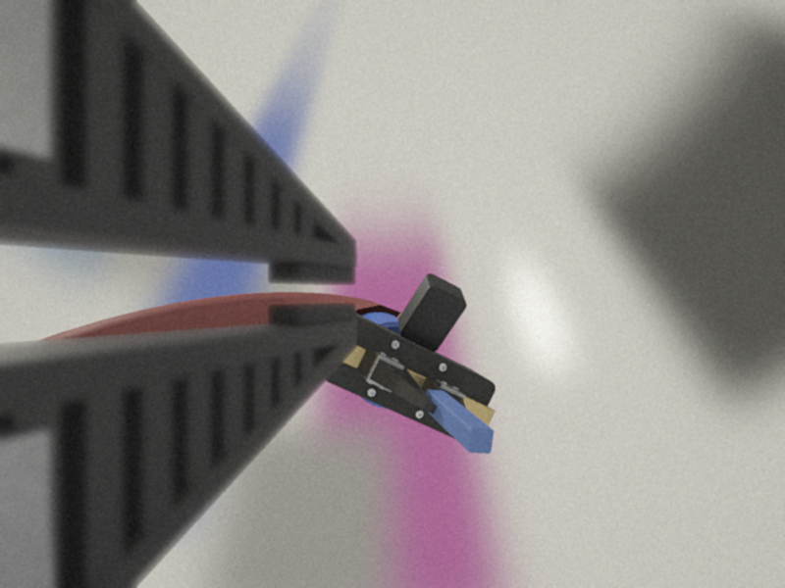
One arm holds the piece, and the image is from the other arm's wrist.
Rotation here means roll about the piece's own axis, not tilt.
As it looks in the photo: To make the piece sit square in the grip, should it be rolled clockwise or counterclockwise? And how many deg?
20° clockwise
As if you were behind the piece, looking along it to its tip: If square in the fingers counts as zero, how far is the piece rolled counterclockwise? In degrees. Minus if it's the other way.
-20
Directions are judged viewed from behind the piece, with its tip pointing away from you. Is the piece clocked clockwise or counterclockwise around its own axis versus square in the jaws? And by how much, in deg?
20° clockwise
